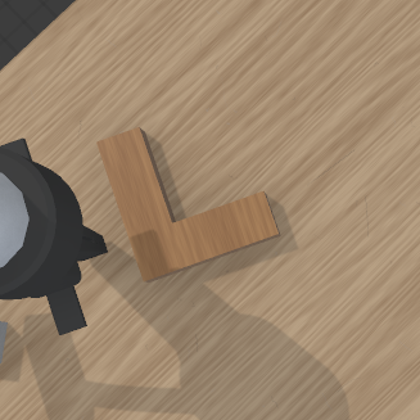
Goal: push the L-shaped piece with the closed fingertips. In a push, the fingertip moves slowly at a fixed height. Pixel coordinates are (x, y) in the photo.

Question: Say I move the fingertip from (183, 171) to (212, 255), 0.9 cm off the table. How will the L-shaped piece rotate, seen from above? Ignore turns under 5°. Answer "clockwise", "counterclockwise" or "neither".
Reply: clockwise
